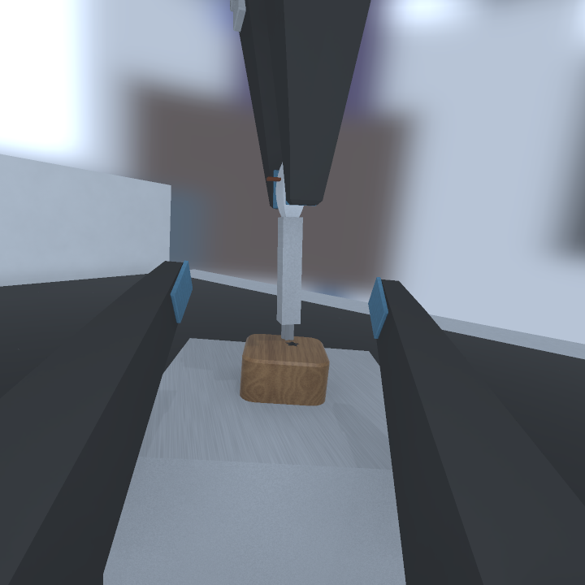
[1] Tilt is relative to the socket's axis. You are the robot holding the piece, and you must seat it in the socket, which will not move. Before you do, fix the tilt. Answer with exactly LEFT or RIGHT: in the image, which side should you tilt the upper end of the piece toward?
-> RIGHT
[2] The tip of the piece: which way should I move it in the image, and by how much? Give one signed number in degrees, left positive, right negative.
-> 4°
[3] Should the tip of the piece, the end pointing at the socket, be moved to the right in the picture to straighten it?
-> No
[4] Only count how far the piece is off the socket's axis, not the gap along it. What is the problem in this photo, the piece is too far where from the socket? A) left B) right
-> A
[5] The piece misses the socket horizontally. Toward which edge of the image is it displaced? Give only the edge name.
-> left
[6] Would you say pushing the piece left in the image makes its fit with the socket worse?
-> Yes
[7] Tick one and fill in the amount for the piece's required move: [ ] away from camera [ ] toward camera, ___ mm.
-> Toward camera, 5.6 mm
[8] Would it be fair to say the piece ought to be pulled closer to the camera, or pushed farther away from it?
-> pulled
